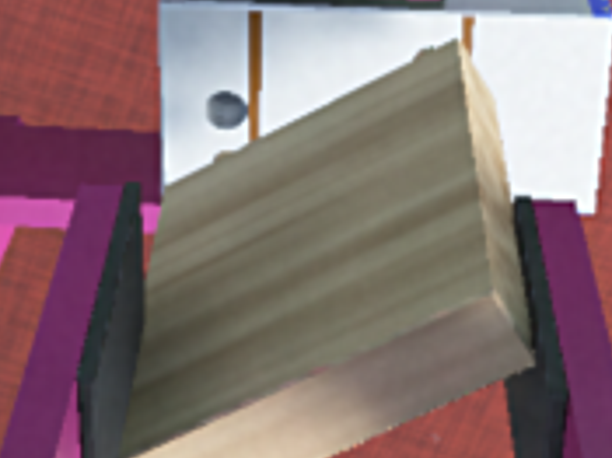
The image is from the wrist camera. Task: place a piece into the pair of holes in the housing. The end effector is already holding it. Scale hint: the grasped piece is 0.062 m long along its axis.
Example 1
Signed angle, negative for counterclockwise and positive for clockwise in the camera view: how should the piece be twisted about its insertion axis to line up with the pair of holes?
32°
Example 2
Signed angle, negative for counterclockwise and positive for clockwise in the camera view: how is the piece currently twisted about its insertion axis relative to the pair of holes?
-32°
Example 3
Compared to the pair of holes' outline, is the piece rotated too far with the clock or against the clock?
against
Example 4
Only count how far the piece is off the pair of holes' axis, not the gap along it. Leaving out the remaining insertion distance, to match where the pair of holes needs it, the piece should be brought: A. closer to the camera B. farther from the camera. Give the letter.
B
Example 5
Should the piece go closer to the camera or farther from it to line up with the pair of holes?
Farther
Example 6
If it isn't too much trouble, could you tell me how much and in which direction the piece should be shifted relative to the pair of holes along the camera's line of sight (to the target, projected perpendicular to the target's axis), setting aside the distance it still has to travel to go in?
3.1 mm away from the camera
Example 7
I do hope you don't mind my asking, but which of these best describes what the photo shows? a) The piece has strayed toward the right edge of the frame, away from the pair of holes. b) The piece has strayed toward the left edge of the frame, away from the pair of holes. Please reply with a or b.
b
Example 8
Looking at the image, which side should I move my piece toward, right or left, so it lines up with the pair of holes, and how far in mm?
Right, 1.4 mm
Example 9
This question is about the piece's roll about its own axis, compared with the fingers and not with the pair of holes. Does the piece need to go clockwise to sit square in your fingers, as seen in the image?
Yes
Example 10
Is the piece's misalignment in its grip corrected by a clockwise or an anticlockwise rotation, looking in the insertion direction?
Clockwise
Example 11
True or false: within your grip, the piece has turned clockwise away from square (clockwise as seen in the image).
False
